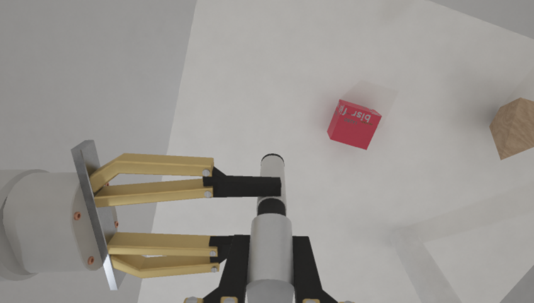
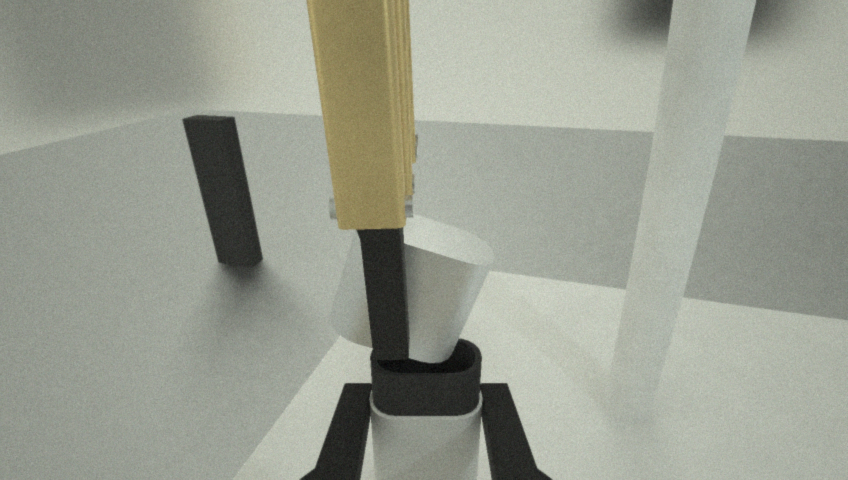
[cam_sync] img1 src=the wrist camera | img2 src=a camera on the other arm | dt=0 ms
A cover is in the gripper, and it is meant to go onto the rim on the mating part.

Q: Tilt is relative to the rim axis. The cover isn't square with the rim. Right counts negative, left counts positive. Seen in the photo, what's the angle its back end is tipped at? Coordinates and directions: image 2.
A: -19°
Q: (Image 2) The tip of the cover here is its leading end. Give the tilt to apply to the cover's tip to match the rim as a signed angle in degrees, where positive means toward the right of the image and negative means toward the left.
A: +19°
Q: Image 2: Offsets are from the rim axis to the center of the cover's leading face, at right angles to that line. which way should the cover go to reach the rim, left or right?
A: right
